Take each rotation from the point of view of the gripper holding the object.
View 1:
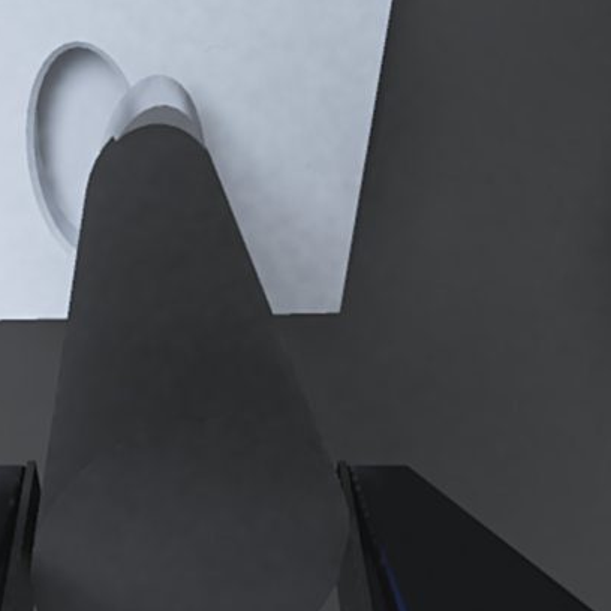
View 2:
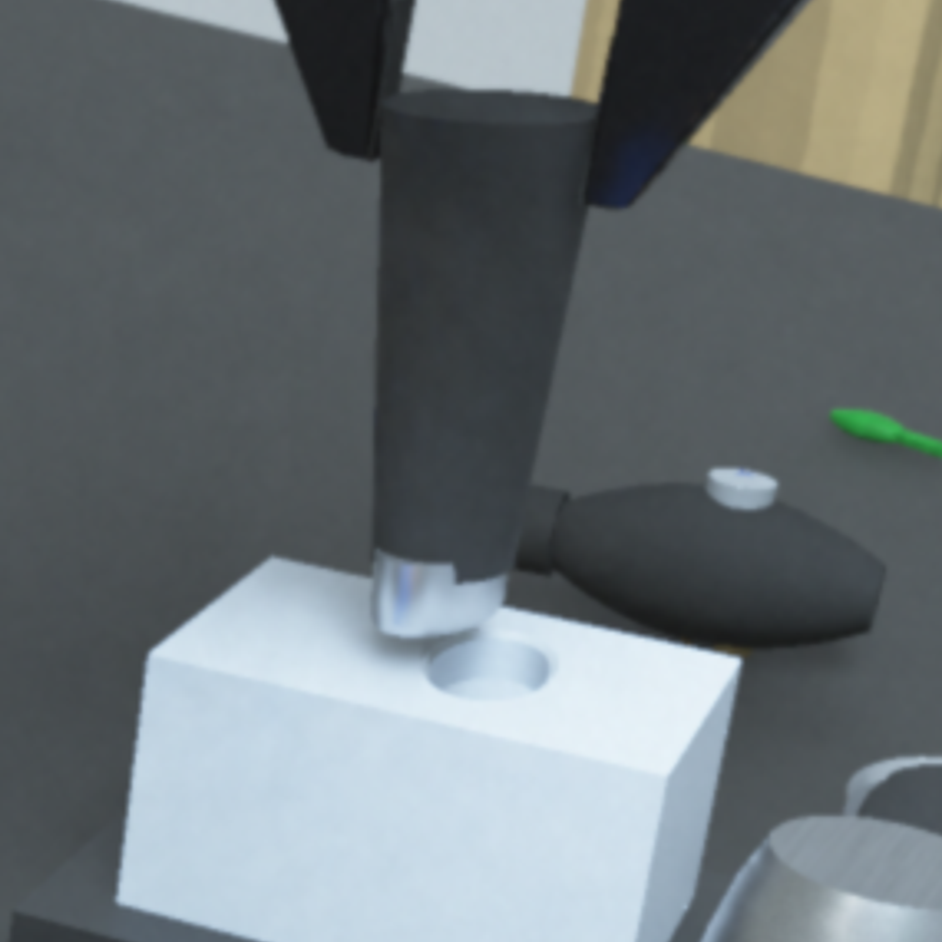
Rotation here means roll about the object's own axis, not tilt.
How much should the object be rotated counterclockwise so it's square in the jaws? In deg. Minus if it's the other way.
8

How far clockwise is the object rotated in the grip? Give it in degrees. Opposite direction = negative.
8
